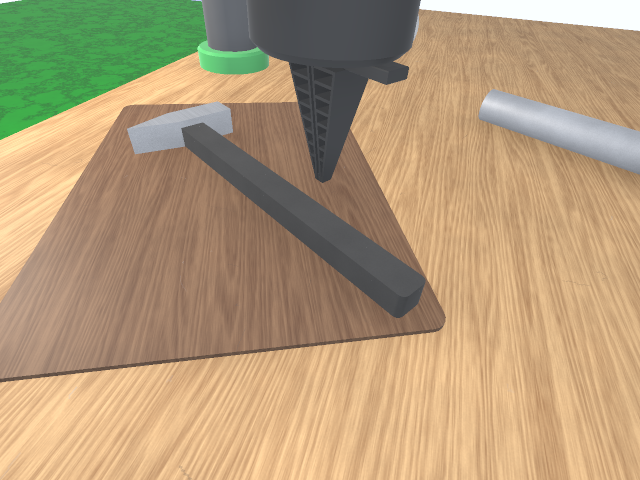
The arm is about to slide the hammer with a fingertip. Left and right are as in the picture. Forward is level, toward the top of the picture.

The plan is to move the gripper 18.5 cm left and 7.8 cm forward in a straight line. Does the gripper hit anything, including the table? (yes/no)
yes
